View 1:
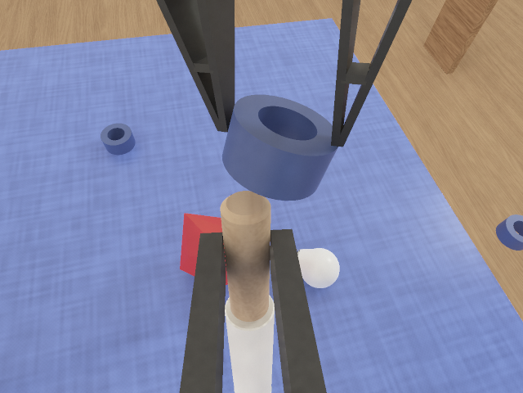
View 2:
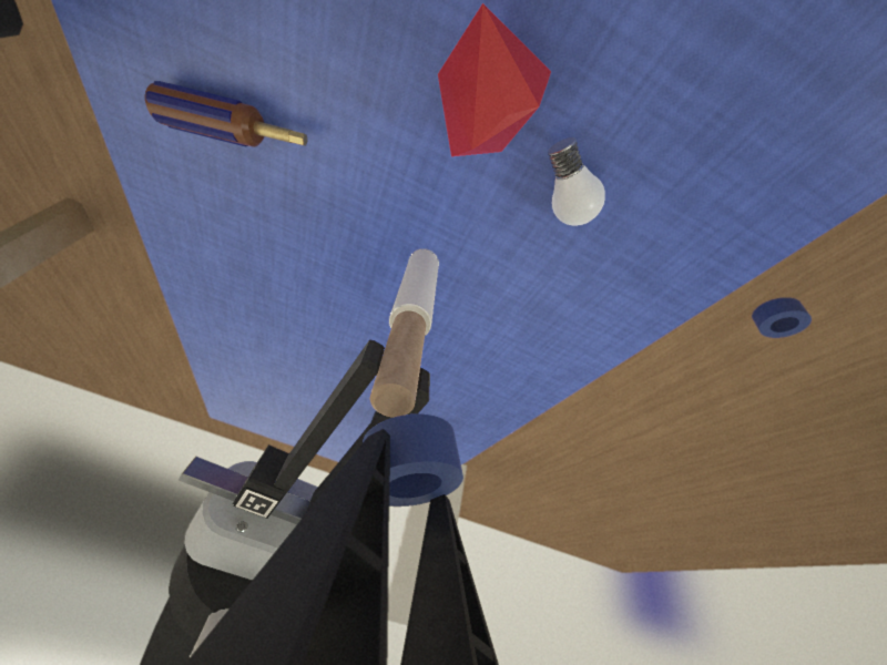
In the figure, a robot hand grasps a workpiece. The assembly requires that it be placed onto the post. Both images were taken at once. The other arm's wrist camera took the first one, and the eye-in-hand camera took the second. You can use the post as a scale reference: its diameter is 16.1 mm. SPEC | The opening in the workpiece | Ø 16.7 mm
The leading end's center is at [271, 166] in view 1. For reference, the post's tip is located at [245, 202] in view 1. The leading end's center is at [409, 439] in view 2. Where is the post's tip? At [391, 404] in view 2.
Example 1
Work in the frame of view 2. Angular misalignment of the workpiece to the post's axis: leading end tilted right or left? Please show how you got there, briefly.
Leading end at [409, 439]
10 mm back along its center line: [412, 469]
If it were straight, that would be at [405, 466]
The difference has a component of 7.5 px right
At about 3.3 px/mm, that's 7.5 / 3.3 = 2.3 mm
Its rear end leans asin(2.3 / 10) = 13° that way, so its leading end points left
Final answer: left
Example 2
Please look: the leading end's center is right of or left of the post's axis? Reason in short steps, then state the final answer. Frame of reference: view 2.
Leading end at [409, 439], post at [391, 404]
Gap along the axis ≈ 12.1 mm
Pushed straight on, it lands at [413, 412]
Its miss has a component of 22.7 px right
Scale that way ≈ 2.83 px/mm
Offset = 22.7 / 2.83 = 8.0 mm
Final answer: right
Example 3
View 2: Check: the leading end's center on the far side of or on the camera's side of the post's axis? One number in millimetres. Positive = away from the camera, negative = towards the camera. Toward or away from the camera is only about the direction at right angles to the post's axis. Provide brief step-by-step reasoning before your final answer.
View 2: leading end at [409, 439], post at [391, 404]
View 1: leading end at [271, 166], post at [245, 202]
Let g be the gap along the axis, d the offset away from view 2's camera, and s the offset to the right in view 2
s ≈ 8.0 mm
In view 2 it looks 9.7 mm out along the axis: 0.71 g + 0.71 d - 0.03 s = 9.7
In view 1 it looks 10.3 mm out along the axis: 0.77 g - 0.58 d + 0.26 s = 10.3
Solving: g = 12.1 mm, d = 1.9 mm
Final answer: +1.9
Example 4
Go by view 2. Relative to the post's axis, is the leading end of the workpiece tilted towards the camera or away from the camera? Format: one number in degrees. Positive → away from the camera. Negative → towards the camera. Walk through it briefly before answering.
Leading end at [409, 439]
10 mm back along its center line: [412, 469]
If it were straight, that would be at [405, 466]
The difference has a component of 3.3 px away from the camera
At about 2.1 px/mm, that's 3.3 / 2.1 = 1.6 mm
Its rear end leans asin(1.6 / 10) = 9° that way, so its leading end points towards the camera
Final answer: -9
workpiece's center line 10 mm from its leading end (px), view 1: [282, 138]
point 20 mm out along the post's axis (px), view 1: [243, 146]
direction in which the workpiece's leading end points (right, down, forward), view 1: [-0.29, 0.73, 0.63]
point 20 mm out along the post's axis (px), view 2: [380, 451]
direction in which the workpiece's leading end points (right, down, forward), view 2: [-0.16, -0.68, 0.72]
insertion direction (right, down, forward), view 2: [0.04, -0.53, 0.85]
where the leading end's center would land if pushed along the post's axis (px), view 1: [270, 198]
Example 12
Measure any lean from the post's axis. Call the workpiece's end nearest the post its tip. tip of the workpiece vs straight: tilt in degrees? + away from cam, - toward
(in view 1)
+2°
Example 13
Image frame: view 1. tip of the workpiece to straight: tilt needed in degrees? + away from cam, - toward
-2°
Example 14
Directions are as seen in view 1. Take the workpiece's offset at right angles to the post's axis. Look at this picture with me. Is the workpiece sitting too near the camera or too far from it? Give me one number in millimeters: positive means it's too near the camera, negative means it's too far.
-1.9 mm
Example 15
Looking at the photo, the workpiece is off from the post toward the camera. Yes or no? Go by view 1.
No
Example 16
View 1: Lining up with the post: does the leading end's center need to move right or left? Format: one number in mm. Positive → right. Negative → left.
-8.0
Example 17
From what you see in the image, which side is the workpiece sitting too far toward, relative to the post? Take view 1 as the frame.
The right
